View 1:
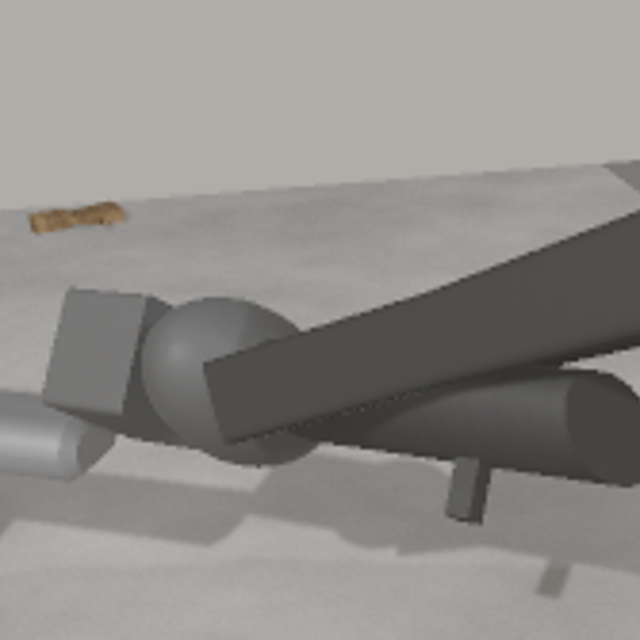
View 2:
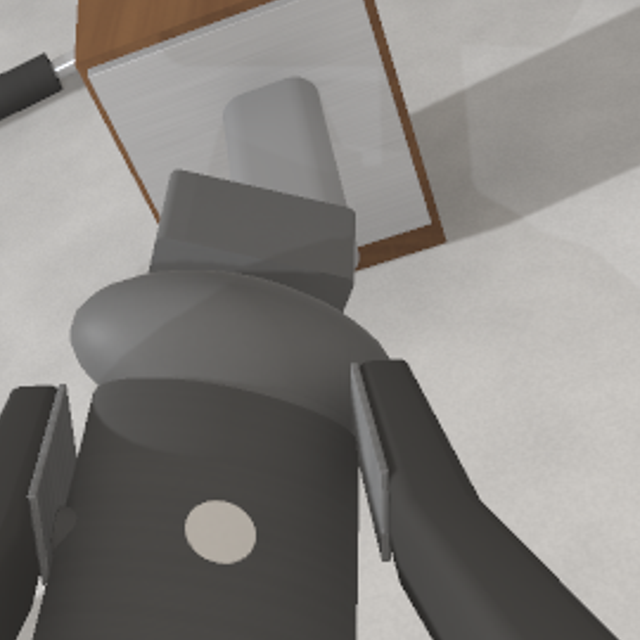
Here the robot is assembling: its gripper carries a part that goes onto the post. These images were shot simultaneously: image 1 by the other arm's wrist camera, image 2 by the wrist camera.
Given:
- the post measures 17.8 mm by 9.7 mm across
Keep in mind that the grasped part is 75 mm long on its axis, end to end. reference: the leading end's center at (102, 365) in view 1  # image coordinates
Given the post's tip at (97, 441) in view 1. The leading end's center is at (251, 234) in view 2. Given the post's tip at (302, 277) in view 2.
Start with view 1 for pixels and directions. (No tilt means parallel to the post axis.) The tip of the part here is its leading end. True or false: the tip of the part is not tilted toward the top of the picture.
False

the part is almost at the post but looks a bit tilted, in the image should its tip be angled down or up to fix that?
its tip should be angled down.

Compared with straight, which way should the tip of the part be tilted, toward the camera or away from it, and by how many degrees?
Toward the camera, 10°

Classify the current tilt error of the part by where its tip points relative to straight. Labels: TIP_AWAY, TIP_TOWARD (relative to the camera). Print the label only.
TIP_AWAY

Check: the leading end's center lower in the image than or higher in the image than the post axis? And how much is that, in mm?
11 mm higher

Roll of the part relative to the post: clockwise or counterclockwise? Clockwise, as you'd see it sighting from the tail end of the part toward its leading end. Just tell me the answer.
clockwise

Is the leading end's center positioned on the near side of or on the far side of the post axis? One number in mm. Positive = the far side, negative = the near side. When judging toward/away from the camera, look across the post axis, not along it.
-9

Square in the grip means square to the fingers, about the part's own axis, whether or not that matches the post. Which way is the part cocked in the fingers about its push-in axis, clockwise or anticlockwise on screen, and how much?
clockwise, 16°
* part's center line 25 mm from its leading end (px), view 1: (249, 384)
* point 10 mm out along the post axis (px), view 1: (157, 448)
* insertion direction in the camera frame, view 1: [-0.85, -0.05, 0.53]
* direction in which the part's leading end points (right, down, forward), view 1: [-0.74, -0.07, 0.66]
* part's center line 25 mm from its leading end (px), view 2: (234, 367)
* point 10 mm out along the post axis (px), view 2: (311, 323)
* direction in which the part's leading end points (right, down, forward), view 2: [0.11, -0.68, 0.72]
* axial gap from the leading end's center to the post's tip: 4 mm
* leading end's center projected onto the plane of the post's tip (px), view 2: (248, 217)
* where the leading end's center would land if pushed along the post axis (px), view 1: (78, 363)

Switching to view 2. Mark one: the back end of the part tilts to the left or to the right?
left
